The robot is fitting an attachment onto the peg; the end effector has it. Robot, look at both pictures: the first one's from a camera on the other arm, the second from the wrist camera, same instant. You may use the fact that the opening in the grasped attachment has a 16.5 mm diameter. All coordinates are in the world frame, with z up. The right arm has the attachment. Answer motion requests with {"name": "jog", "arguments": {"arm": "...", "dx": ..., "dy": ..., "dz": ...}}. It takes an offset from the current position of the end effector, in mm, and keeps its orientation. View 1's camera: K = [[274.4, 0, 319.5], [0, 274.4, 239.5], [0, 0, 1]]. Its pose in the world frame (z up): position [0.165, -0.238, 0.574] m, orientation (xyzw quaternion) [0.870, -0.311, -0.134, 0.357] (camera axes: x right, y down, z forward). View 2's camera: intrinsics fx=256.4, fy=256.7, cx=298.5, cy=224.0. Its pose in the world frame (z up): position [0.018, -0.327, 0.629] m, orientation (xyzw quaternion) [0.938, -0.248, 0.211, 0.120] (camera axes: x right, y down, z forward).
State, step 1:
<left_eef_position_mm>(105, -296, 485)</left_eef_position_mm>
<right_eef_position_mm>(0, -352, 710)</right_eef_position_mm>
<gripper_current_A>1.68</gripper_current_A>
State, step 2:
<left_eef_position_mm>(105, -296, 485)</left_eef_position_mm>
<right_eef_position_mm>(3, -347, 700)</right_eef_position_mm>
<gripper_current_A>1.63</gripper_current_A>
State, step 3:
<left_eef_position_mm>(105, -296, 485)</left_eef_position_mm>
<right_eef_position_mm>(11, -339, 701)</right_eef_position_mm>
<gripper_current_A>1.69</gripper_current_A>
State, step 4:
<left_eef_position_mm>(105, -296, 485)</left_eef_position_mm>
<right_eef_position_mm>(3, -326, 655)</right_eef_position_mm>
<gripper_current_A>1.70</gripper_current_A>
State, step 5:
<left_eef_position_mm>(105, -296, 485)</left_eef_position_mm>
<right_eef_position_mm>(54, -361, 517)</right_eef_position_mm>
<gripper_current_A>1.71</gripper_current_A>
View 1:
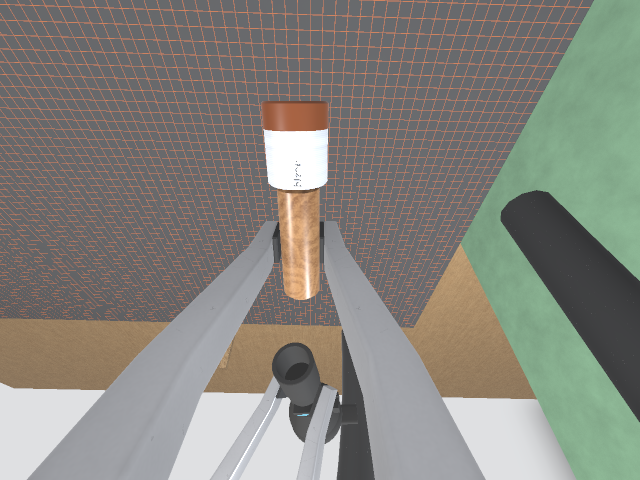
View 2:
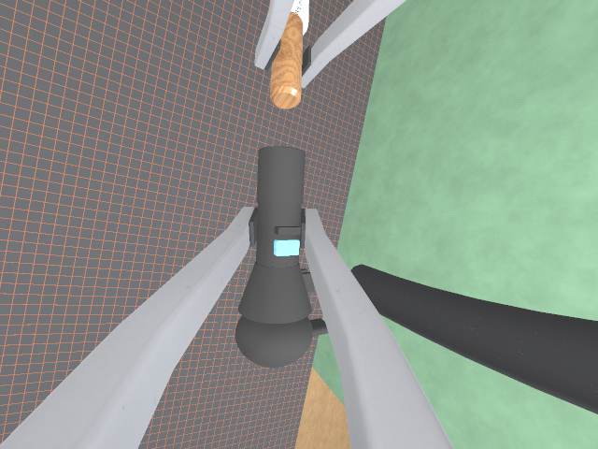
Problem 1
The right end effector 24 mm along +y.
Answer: {"name": "jog", "arguments": {"arm": "right", "dx": 0, "dy": 24, "dz": 0}}

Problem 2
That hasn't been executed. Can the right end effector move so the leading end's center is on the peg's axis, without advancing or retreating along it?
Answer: {"name": "jog", "arguments": {"arm": "right", "dx": 2, "dy": -5, "dz": -9}}

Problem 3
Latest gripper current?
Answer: 1.71 A
